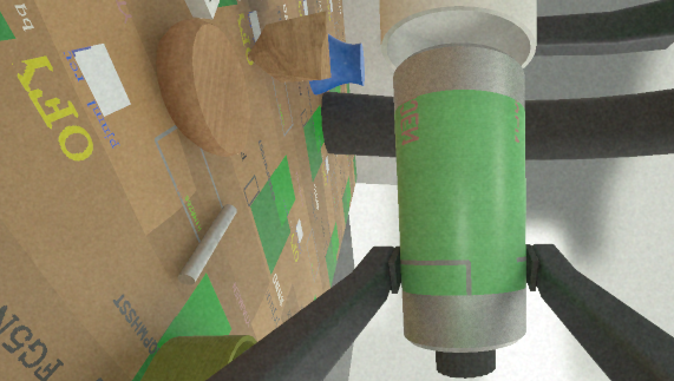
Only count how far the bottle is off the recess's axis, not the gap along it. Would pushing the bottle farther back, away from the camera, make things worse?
No
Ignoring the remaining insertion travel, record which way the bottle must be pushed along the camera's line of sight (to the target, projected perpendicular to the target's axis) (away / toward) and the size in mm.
Away, 4.8 mm
